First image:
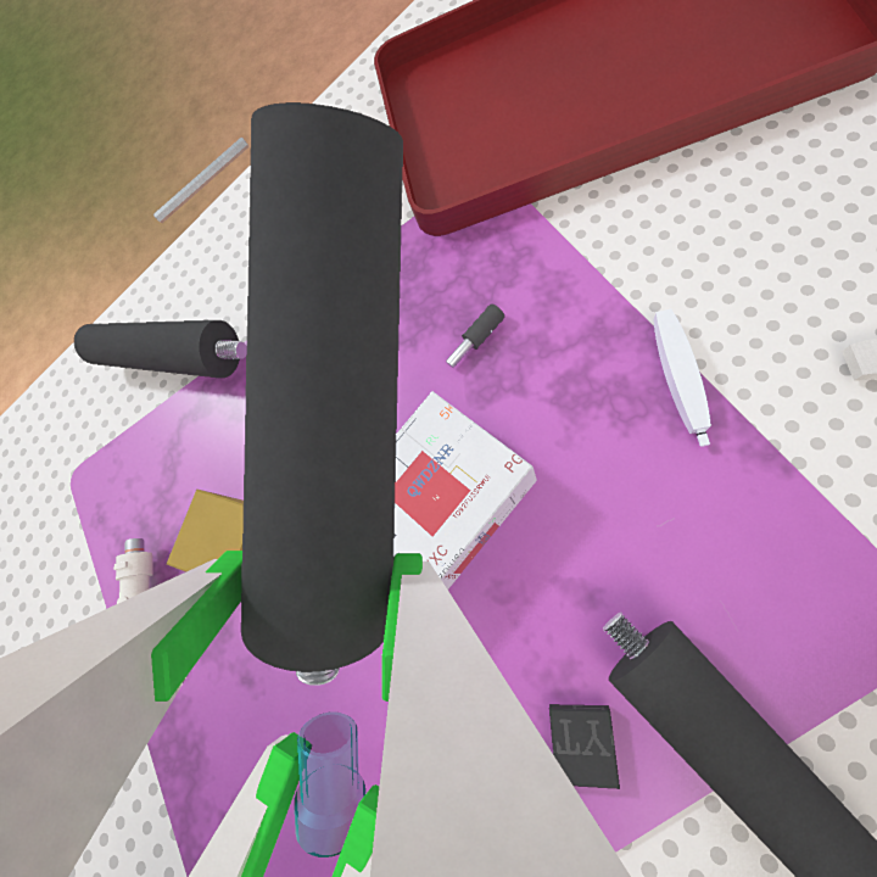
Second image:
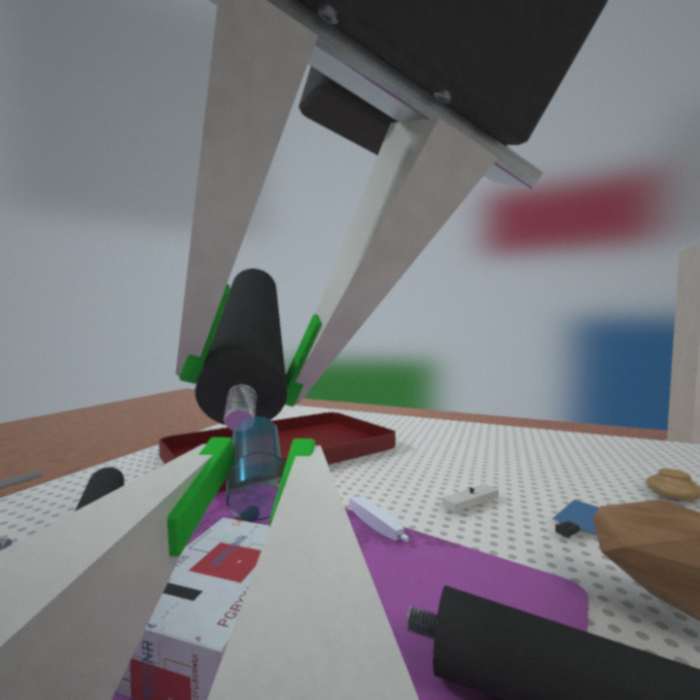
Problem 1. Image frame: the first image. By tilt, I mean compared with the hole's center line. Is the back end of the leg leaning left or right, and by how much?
Right, 3°
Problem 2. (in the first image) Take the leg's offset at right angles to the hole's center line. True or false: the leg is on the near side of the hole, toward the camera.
False
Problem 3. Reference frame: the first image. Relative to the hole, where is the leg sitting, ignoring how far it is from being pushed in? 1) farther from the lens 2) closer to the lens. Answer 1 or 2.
1
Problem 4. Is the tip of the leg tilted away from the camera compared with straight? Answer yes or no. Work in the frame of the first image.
yes
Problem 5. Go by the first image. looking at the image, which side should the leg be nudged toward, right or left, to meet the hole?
right
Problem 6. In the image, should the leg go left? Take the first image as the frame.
No
